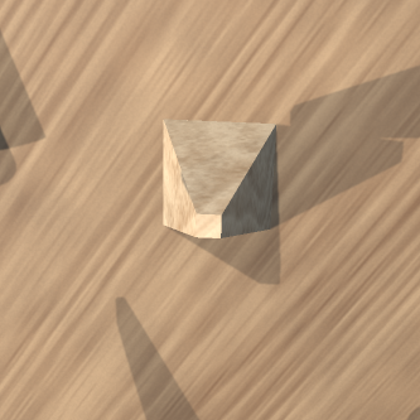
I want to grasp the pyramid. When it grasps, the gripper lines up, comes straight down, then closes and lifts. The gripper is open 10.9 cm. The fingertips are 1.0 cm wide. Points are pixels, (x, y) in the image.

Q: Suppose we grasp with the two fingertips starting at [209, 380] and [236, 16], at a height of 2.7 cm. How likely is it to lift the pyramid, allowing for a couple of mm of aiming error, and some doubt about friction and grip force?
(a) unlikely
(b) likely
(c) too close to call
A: b
